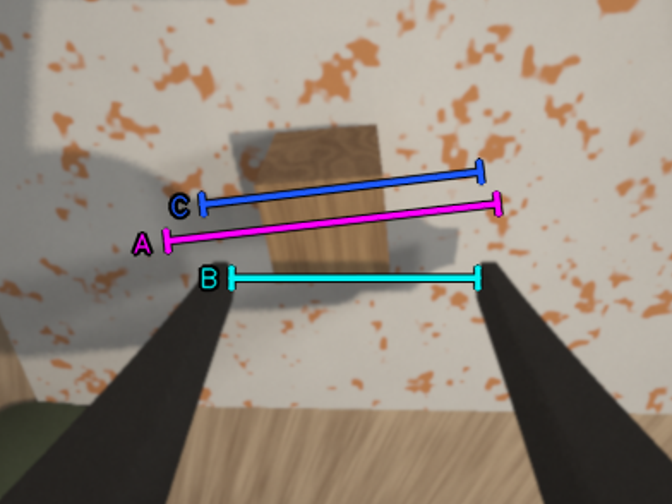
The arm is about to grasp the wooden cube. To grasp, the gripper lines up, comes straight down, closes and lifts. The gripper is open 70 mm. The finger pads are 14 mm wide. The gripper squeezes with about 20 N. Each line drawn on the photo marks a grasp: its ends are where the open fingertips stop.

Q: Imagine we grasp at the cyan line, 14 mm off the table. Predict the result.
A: The fingers miss it, and close on air.
